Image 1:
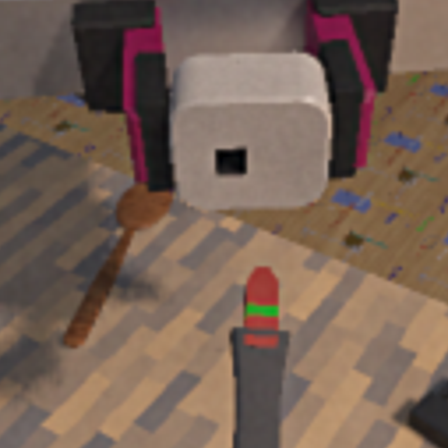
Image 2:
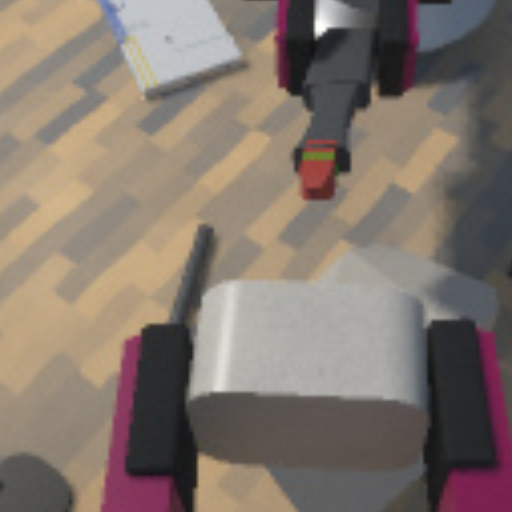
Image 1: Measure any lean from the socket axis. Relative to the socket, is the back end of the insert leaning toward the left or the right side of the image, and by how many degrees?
Toward the left side, 4 degrees
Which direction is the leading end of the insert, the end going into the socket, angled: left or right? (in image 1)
right
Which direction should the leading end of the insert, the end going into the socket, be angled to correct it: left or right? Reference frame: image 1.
left
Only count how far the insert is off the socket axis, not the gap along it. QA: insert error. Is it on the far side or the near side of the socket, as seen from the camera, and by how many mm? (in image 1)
Far side, 4 mm
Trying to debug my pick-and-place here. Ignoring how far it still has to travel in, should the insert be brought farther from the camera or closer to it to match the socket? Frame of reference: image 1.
Closer
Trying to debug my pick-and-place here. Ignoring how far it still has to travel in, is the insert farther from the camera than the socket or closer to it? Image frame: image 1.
Farther
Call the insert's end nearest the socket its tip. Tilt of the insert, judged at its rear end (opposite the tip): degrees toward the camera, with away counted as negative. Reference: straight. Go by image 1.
-23°
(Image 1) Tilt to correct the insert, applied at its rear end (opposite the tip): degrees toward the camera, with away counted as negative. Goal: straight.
23°
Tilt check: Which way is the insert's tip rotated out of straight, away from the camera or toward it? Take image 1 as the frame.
The tip is rotated 23° toward the camera.
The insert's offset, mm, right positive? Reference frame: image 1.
5 mm
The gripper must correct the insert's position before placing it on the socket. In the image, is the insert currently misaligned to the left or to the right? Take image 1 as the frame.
To the right
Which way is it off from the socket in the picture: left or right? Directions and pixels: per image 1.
Right
